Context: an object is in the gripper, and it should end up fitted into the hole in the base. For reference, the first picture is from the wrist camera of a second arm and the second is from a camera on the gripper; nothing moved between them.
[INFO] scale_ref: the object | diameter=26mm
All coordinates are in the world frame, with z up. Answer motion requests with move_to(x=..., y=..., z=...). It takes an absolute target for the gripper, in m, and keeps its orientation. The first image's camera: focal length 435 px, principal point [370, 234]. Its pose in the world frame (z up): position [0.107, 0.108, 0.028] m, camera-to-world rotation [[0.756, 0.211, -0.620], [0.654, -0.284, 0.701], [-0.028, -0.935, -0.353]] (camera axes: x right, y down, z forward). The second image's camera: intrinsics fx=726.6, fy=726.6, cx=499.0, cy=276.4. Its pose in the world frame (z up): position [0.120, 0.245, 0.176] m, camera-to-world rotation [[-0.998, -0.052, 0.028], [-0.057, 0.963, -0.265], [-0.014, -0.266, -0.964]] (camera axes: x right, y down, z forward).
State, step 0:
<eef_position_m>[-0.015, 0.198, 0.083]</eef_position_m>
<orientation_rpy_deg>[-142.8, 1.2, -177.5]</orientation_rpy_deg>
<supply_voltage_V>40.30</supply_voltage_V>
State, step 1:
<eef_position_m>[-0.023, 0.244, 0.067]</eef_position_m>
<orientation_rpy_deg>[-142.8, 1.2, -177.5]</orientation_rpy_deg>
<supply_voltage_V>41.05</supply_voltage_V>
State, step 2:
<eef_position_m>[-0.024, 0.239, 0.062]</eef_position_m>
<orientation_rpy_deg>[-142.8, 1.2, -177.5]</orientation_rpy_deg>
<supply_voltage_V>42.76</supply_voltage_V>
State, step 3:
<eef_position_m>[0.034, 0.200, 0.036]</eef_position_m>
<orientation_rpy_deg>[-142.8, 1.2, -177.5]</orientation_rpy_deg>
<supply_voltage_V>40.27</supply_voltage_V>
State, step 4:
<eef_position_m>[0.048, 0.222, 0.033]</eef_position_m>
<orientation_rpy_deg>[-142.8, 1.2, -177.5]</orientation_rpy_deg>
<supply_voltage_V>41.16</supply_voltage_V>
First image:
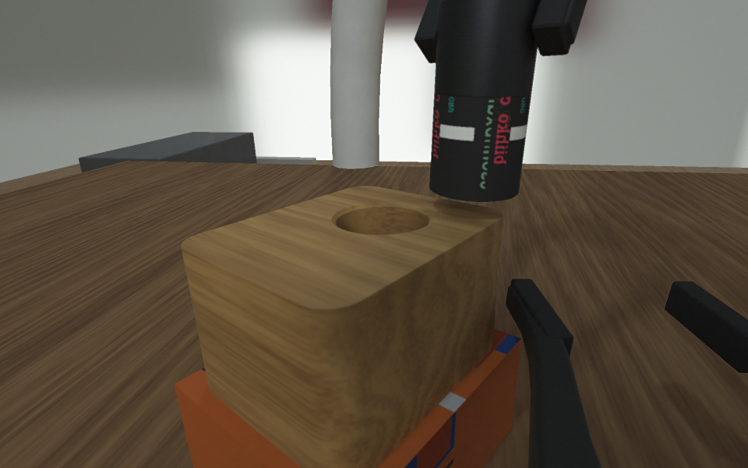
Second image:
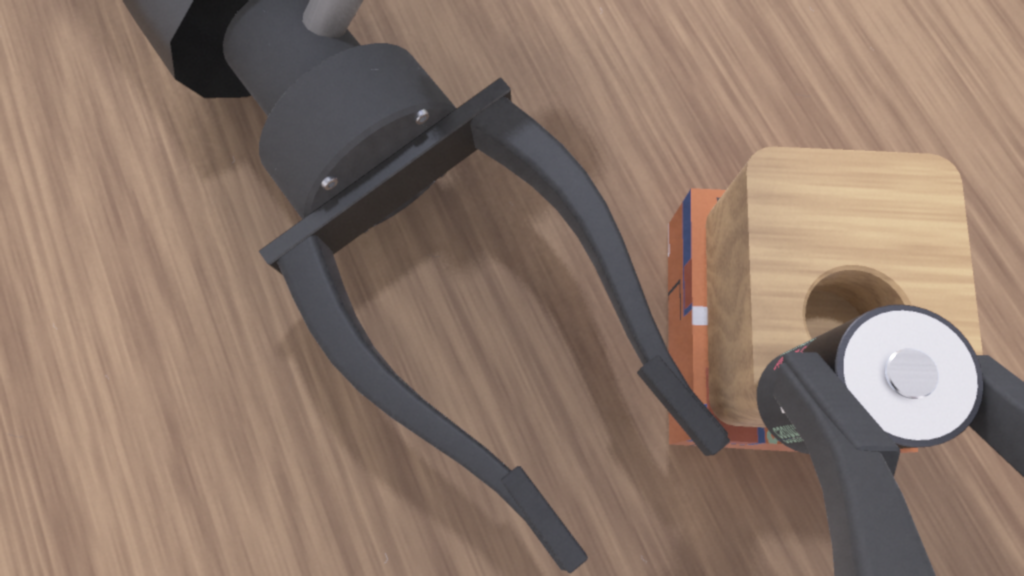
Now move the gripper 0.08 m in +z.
move_to(x=0.048, y=0.222, z=0.113)
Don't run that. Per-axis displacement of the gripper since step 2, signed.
[0.072, -0.017, -0.029]
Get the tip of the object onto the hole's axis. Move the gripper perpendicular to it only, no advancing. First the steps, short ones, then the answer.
Now at [0.048, 0.222, 0.033]
Move by [-0.016, -0.023, 0.000]
x: 0.048 - 0.016 = 0.032
y: 0.222 - 0.023 = 0.199
z: 0.033 + 0.000 = 0.033
So: move_to(x=0.032, y=0.199, z=0.033)
